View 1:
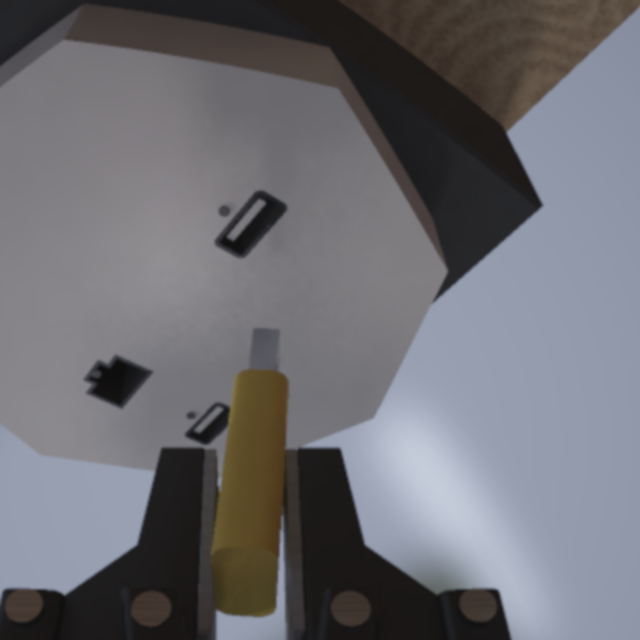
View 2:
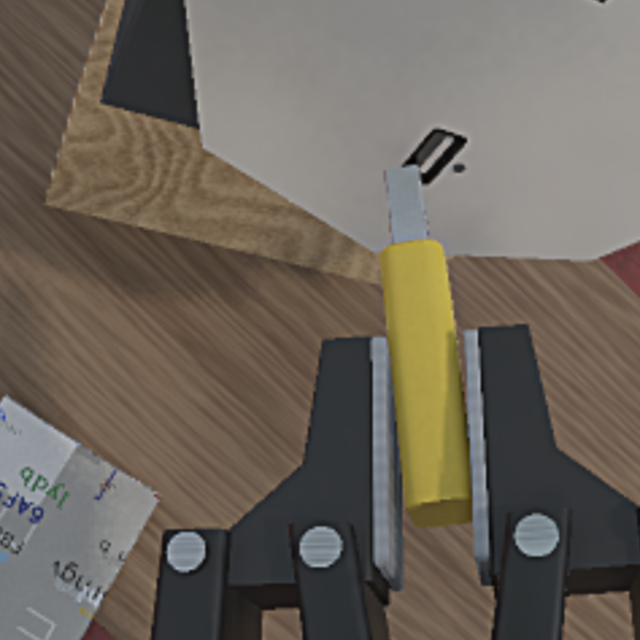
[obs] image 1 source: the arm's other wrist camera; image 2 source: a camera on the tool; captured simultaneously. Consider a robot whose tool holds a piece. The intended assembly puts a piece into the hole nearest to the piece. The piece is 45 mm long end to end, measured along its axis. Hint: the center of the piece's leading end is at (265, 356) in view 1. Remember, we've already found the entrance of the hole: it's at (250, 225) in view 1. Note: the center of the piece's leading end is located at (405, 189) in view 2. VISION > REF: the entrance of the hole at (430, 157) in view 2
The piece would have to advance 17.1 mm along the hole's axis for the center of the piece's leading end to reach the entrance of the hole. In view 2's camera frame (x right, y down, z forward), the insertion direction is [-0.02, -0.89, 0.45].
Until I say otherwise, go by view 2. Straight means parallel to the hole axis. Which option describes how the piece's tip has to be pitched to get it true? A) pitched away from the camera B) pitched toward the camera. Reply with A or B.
A

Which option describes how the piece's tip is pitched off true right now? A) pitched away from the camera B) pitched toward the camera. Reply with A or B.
B
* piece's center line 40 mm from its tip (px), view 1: (248, 550)
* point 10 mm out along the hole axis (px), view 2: (433, 207)
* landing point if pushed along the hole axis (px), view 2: (402, 99)
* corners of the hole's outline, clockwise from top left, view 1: (259, 193), (283, 207), (241, 255), (217, 242)

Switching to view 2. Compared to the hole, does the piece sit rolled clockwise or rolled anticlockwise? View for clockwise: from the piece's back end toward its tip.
anticlockwise

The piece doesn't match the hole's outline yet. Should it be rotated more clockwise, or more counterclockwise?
It should be rotated more clockwise.

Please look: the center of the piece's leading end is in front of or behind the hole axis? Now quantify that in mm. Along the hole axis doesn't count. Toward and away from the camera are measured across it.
in front, 14 mm

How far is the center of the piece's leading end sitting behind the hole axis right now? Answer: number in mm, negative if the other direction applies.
-14
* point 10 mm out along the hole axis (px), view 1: (249, 260)
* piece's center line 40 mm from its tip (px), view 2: (439, 470)
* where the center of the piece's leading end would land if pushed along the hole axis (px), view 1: (265, 290)
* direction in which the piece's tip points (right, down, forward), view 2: [-0.10, -0.93, 0.36]

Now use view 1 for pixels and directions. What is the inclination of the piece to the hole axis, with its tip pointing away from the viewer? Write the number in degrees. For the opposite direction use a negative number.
+5.9

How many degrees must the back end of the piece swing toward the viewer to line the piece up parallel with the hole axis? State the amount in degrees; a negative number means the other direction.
-5.9

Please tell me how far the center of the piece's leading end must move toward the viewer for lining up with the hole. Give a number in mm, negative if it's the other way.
+14
